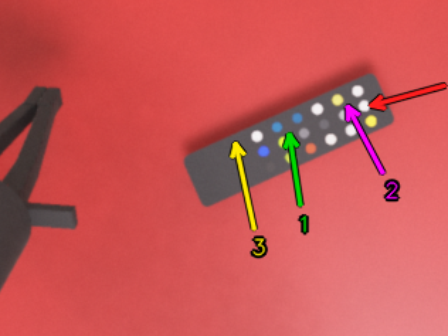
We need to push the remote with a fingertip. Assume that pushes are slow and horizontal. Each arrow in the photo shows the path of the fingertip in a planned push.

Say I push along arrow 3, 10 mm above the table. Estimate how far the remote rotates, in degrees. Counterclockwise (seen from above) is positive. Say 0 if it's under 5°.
-25
